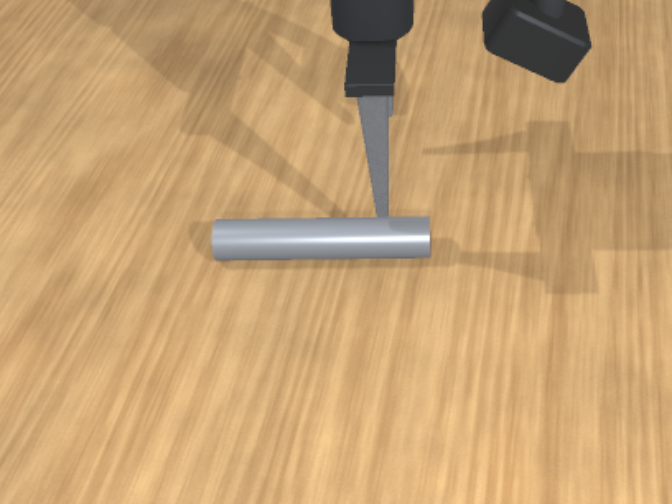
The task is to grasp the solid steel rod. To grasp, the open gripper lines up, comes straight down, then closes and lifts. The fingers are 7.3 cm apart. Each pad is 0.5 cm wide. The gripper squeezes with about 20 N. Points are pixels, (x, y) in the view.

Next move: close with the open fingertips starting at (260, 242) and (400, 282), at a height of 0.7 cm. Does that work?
No.
